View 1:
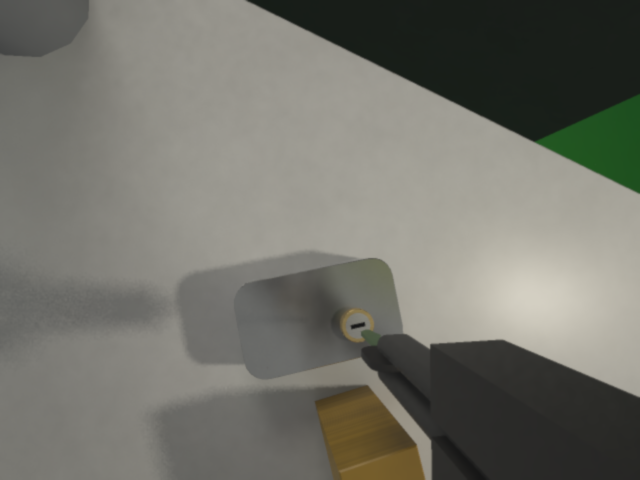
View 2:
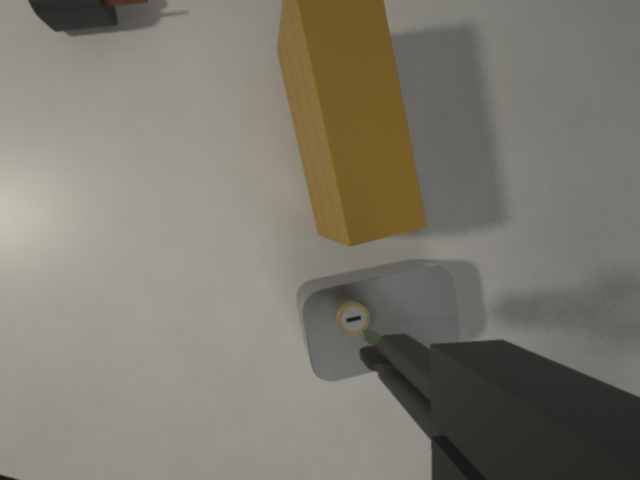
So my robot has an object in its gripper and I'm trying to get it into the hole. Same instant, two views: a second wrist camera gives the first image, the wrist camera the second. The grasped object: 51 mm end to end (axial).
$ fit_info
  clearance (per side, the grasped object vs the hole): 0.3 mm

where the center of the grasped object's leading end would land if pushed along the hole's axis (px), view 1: (356, 324)
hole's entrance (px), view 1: (358, 325)
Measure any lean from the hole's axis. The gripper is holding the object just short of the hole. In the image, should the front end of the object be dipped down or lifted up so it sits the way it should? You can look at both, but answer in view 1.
down
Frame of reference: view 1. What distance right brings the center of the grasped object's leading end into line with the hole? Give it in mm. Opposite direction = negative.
0.6
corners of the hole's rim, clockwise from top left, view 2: (346, 318), (360, 315), (361, 319), (346, 322)
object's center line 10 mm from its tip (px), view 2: (371, 337)
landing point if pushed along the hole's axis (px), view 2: (354, 319)
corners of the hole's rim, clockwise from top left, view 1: (350, 325), (364, 321), (365, 326), (351, 329)
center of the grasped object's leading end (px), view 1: (366, 331)
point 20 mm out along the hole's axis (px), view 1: (367, 332)
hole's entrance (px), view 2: (353, 319)
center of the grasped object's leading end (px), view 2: (365, 331)
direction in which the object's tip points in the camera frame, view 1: [-0.15, -0.01, 0.99]
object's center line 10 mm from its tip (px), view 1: (372, 336)
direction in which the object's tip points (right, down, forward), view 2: [-0.15, -0.01, 0.99]
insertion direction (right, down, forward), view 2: [-0.17, -0.07, 0.98]
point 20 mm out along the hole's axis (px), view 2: (364, 330)
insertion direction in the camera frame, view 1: [-0.14, 0.06, 0.99]
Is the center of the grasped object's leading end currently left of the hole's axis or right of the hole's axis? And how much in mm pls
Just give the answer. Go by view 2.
0.6 mm right
